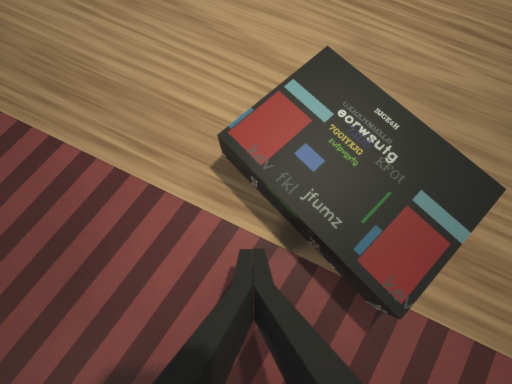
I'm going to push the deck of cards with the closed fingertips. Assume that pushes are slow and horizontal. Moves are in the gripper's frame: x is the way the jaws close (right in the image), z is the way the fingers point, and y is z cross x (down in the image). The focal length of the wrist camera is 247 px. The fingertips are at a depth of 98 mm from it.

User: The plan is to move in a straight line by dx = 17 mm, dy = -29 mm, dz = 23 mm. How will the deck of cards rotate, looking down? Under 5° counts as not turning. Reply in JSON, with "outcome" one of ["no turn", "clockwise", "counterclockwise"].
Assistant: {"outcome": "clockwise"}

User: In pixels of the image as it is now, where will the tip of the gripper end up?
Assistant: (289, 176)

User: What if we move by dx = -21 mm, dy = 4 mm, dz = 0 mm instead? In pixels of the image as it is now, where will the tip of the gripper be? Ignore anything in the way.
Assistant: (201, 274)

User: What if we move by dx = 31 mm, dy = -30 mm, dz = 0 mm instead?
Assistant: (338, 194)
